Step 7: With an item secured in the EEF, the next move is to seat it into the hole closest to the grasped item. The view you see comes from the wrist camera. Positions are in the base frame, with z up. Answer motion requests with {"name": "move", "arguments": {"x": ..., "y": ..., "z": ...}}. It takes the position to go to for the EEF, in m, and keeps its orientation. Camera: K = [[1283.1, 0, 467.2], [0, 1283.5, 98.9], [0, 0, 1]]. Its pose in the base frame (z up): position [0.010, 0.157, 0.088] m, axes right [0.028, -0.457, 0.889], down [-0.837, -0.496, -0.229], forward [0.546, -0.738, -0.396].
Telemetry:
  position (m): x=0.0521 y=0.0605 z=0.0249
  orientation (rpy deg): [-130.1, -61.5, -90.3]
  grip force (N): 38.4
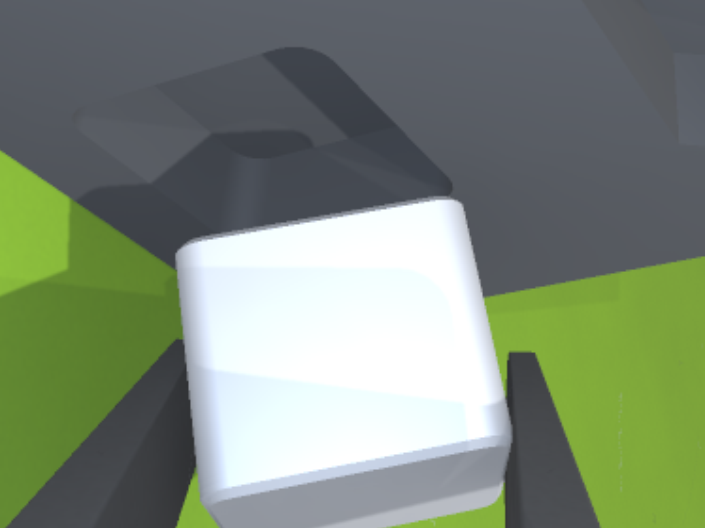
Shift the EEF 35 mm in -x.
{"name": "move", "arguments": {"x": 0.0171, "y": 0.0605, "z": 0.0249}}
